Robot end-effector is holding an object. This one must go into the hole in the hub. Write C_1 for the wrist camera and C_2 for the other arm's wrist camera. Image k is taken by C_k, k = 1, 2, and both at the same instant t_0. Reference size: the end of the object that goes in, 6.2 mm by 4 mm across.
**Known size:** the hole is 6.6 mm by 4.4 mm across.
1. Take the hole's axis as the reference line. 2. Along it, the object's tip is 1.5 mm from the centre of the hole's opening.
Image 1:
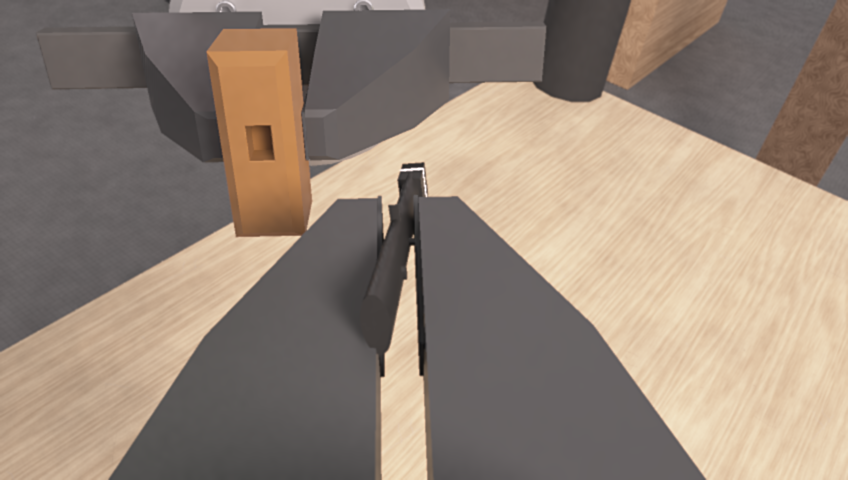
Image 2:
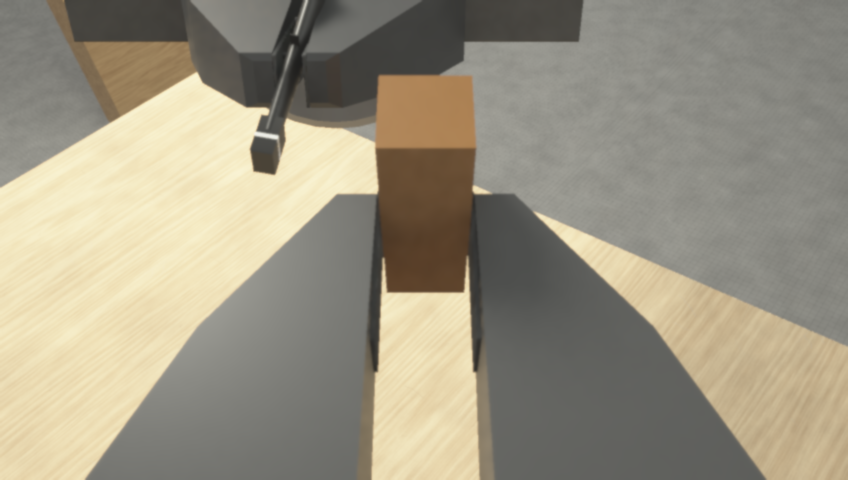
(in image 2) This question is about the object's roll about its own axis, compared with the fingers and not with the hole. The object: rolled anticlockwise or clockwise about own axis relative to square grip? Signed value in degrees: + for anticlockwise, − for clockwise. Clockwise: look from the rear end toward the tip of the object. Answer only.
6
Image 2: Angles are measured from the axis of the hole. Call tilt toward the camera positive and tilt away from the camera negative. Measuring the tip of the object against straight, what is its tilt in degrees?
-5°
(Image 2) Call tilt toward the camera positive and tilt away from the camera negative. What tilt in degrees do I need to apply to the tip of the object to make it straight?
+5°
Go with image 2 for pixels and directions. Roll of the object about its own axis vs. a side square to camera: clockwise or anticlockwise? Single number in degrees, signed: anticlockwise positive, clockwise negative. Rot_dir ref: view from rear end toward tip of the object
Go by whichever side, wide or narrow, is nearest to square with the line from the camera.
-15
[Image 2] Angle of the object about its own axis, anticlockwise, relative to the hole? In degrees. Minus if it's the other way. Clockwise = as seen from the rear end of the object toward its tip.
6
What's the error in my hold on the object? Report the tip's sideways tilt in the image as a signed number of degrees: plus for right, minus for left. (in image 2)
-7°
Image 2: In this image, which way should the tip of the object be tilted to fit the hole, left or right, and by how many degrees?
Right, 7 degrees
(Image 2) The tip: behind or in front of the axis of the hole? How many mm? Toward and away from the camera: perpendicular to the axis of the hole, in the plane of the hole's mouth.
behind, 11 mm
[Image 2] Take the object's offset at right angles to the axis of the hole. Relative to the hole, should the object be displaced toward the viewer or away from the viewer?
Toward the viewer
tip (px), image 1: [415, 178]
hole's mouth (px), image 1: [259, 143]
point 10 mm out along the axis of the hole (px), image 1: [250, 168]
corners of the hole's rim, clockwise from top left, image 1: [244, 126], [270, 125], [274, 160], [249, 161]
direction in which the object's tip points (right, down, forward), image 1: [0.09, -0.44, 0.89]
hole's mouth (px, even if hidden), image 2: [421, 142]
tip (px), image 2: [262, 163]
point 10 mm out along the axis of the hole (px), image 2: [422, 99]
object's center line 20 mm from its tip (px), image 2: [289, 77]
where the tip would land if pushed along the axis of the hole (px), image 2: [261, 169]
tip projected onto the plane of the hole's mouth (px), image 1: [415, 174]
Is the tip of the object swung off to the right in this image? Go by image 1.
Yes.
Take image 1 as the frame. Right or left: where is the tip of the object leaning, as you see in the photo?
right
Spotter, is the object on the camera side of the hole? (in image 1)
No
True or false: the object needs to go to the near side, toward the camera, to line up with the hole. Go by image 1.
True
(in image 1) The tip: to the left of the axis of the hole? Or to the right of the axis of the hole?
right
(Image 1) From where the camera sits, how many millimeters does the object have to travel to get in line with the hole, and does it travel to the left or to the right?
28 mm, to the left
